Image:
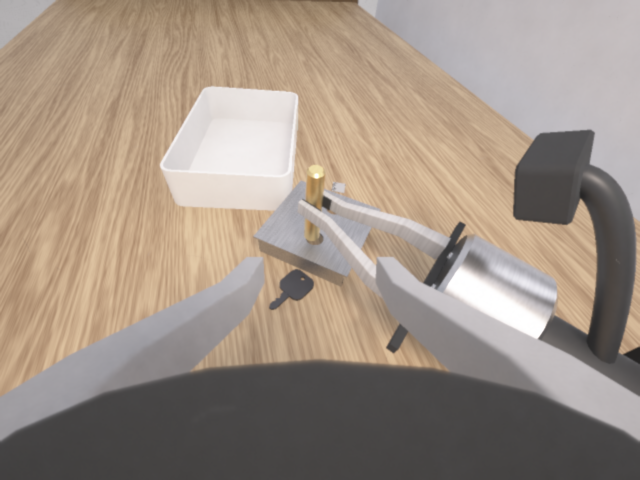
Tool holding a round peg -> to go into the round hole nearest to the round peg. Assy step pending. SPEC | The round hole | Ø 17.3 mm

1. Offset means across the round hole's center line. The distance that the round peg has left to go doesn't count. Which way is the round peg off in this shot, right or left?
It's off to the left.
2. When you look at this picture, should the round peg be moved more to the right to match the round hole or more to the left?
right
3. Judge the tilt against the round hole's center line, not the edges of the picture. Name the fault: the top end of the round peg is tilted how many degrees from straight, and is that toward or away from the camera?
1.5 degrees toward the camera
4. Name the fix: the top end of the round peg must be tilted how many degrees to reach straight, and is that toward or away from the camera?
1.5 degrees away from the camera
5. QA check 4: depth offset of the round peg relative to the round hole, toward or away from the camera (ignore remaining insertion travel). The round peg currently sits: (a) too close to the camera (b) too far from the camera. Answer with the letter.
a
